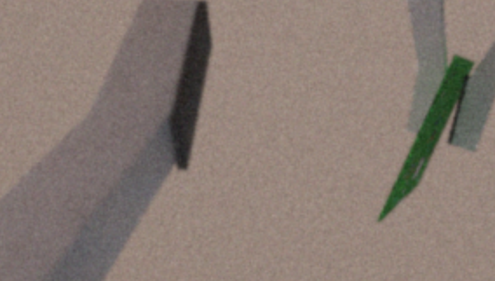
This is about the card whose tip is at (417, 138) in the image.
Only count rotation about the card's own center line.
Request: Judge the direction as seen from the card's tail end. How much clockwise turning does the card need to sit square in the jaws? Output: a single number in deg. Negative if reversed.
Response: 10
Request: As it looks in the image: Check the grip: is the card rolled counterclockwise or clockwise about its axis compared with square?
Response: Clockwise
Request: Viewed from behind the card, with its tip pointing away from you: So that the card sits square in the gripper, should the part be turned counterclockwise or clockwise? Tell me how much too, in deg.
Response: Clockwise, 10 degrees
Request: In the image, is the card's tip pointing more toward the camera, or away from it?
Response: Toward
